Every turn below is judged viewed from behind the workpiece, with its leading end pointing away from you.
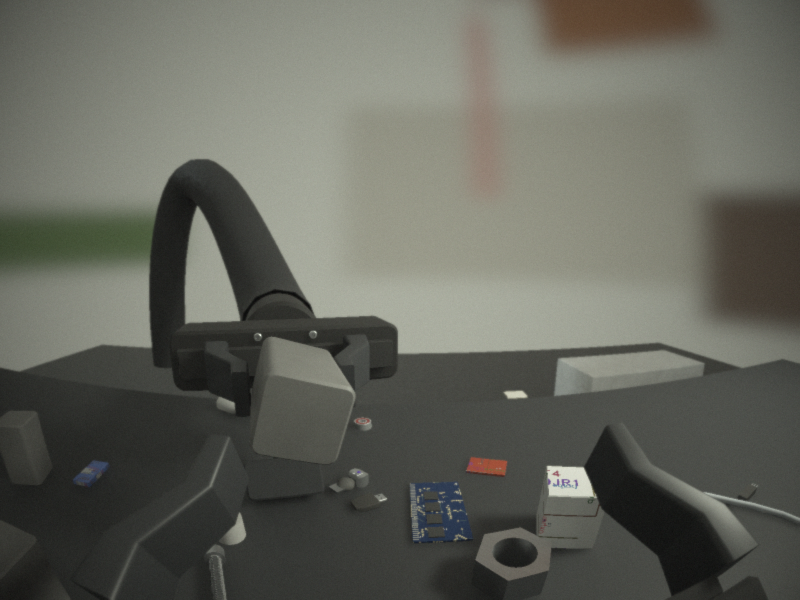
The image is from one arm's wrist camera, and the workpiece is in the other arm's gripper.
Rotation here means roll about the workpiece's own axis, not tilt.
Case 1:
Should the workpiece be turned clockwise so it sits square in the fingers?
Yes
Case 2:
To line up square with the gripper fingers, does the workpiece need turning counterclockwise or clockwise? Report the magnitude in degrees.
Clockwise, 17°
